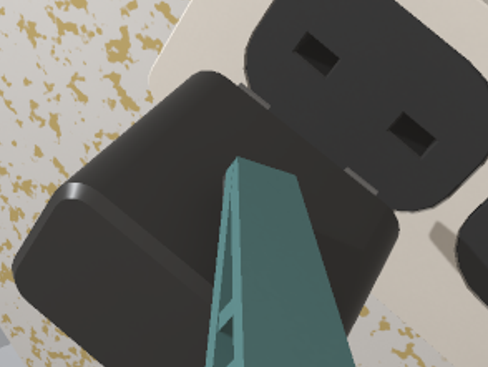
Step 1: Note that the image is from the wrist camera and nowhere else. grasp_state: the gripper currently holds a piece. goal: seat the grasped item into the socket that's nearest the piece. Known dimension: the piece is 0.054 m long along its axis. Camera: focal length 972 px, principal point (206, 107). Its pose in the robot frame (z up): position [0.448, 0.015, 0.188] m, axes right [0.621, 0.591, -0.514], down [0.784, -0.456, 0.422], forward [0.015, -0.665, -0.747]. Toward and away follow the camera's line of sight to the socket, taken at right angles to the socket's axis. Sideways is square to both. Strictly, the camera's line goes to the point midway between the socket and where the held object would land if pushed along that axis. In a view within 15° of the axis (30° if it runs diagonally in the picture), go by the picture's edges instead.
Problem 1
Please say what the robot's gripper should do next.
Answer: Swing the piece's back end 3° left and 7° away from the camera, pivoting on its leading end. Shift the piece 1.7 mm right and 1.8 mm towards the camera. Then slide it straight in.
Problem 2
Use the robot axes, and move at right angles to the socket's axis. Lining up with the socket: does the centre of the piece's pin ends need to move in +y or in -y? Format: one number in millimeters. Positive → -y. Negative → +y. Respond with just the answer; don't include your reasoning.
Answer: -2.1
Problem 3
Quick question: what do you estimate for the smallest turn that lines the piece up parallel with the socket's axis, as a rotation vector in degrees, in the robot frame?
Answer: [7, -2, 0]
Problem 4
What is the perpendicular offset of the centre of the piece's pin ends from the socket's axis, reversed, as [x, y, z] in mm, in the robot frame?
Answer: [1.4, 2.1, 0.0]
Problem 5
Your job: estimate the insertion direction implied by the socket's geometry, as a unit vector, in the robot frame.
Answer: [0.00, 0.00, -1.00]
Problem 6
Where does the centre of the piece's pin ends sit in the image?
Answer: (303, 143)
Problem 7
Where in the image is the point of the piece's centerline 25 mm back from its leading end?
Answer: (245, 216)
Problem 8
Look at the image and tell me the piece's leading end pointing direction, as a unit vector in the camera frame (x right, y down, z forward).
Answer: [0.42, -0.39, 0.82]
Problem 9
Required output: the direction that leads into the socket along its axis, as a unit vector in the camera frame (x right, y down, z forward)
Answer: [0.51, -0.42, 0.75]
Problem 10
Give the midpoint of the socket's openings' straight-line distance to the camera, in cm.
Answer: 17.5 cm
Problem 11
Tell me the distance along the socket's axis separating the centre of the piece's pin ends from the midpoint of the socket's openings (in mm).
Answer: 19.2
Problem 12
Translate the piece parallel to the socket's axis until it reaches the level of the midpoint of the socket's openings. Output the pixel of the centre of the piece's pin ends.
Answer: (350, 94)
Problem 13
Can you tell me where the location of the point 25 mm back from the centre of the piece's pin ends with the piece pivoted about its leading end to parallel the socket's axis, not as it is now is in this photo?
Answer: (227, 220)
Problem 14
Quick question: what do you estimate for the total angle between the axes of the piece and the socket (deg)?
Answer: 7
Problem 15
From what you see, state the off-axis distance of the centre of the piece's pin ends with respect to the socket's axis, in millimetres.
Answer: 2.5
